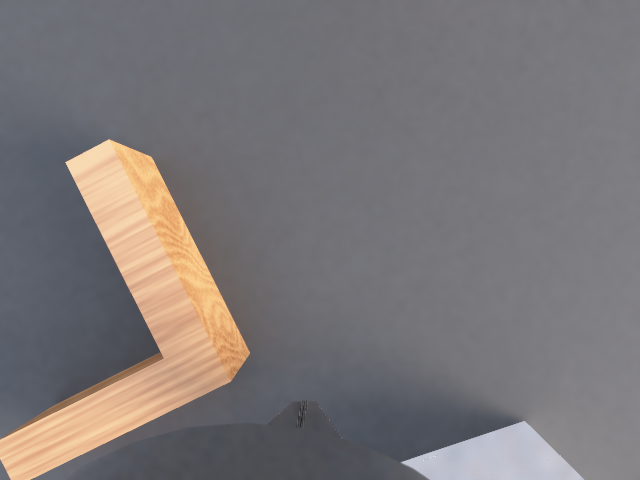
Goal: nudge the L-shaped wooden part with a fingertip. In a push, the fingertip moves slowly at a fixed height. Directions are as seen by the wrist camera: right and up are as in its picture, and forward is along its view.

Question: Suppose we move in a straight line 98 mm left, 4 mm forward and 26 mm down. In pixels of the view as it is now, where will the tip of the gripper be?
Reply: (20, 476)

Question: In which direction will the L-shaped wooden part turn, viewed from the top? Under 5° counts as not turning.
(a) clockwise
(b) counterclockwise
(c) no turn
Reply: c
